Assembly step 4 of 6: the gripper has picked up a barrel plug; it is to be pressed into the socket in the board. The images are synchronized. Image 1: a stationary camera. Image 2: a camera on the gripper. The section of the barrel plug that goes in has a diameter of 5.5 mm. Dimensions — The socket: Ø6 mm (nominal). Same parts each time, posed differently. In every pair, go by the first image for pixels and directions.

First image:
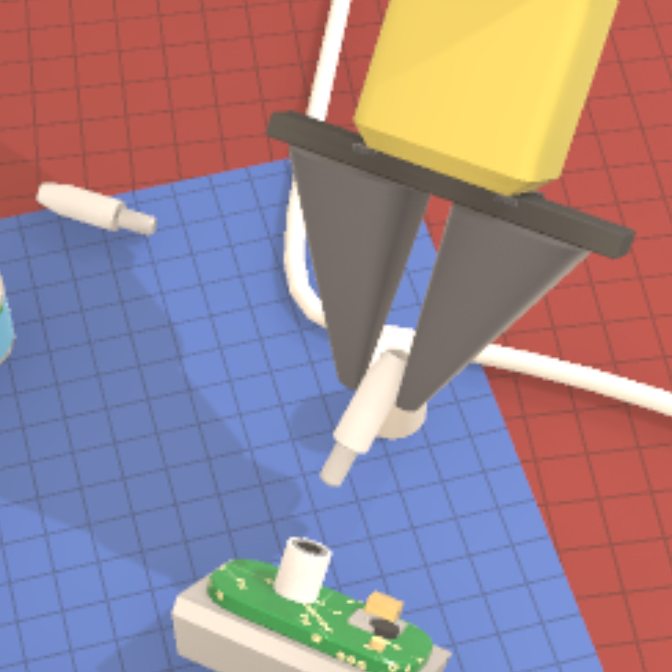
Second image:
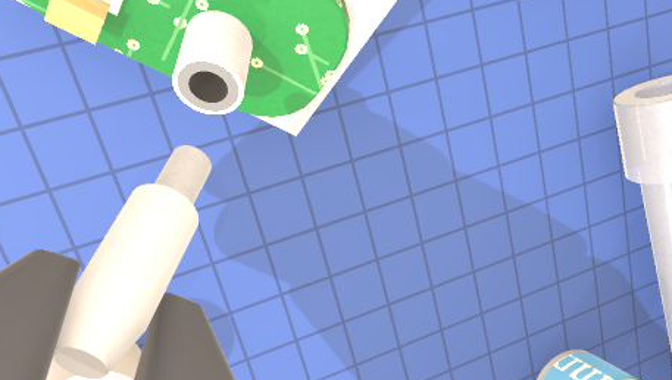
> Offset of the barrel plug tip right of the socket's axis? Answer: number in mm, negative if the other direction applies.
-0.4

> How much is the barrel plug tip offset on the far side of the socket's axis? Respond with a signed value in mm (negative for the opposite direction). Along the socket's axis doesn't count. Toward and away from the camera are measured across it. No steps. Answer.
-2.1

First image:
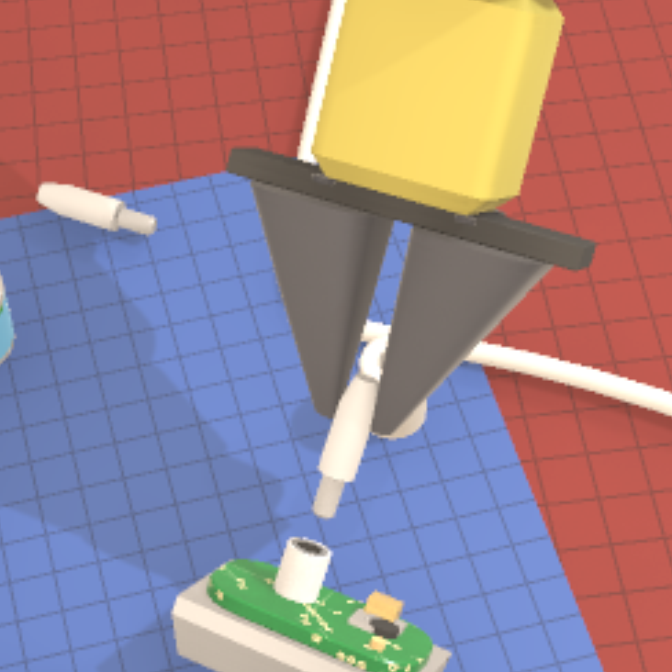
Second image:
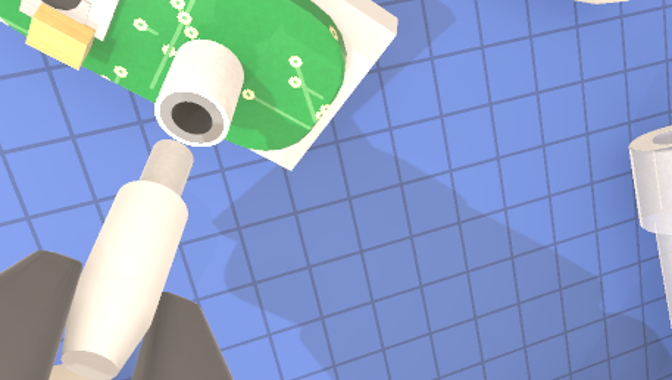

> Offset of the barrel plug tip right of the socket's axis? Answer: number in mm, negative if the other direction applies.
0.5

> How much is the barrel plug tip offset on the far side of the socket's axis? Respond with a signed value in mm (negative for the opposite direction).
-1.3

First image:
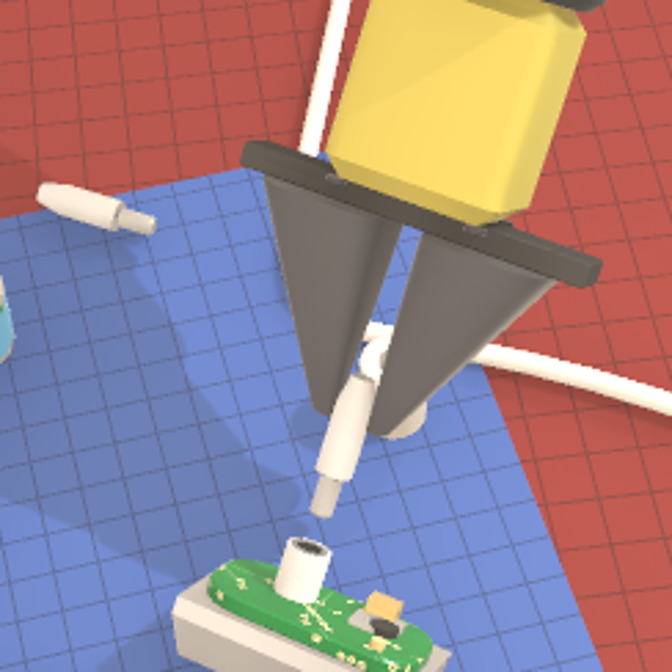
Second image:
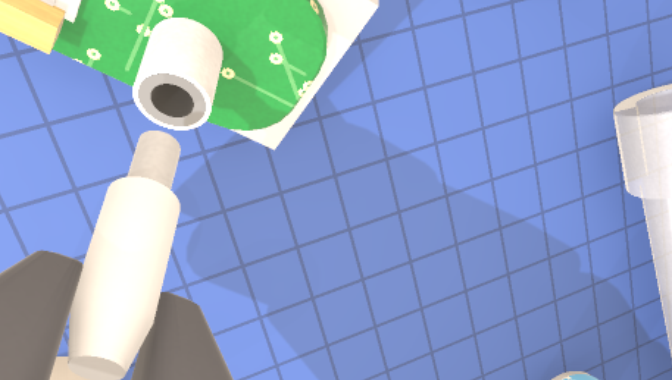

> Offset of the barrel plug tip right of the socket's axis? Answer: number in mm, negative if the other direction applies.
0.0

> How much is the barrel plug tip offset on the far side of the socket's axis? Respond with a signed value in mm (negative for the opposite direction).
0.0

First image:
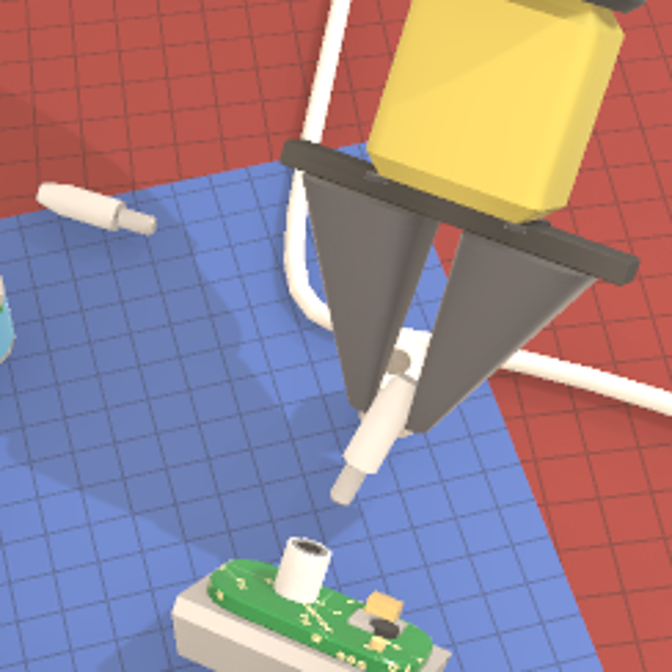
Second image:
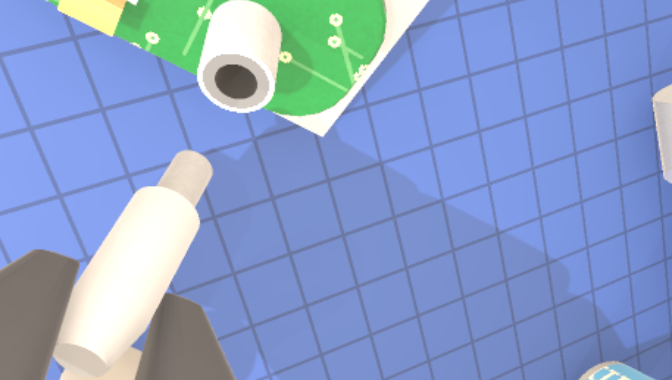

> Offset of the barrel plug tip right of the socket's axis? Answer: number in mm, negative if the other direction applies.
3.1

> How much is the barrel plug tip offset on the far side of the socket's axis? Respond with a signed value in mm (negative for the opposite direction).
6.8
